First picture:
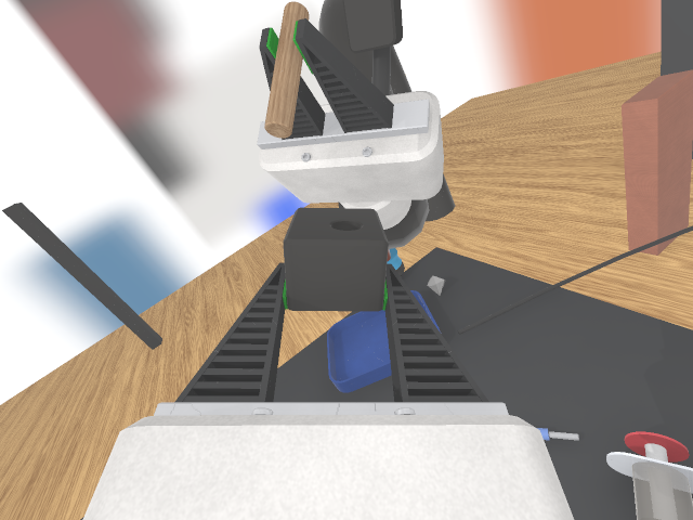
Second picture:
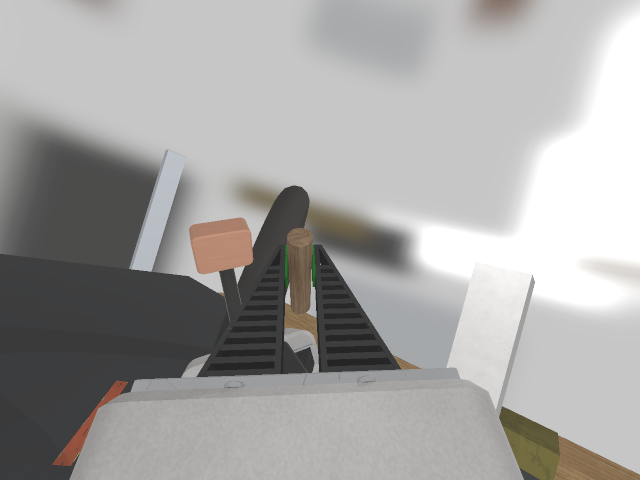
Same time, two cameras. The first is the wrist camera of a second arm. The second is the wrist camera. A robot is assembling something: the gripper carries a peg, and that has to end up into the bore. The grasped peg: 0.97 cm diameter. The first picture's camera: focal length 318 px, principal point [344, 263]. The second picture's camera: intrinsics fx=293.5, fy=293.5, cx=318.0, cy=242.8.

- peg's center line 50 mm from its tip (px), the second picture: [299, 236]
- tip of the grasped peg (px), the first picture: [278, 131]
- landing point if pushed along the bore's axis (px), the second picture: [309, 360]
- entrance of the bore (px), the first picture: [346, 224]
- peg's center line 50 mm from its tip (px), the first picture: [296, 13]
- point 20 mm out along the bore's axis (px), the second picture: [250, 330]
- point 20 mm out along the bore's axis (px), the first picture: [347, 168]
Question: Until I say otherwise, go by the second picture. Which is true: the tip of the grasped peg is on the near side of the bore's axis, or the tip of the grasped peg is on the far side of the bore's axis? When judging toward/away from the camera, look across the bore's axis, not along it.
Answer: near side
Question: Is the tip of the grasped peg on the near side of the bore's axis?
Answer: yes
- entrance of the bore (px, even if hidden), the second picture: [257, 365]
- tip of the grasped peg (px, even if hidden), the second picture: [300, 305]
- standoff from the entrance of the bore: 30.4 mm
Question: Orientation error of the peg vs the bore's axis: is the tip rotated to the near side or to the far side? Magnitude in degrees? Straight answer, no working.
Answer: far side, 36.9 deg
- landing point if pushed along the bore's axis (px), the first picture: [283, 213]
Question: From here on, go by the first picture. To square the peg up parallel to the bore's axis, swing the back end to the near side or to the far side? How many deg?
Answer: near side, 36.2 deg
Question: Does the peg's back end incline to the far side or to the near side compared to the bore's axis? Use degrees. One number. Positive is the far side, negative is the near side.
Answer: 36.2
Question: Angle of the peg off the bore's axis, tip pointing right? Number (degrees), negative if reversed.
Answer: -8.2
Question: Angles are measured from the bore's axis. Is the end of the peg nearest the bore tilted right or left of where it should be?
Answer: left
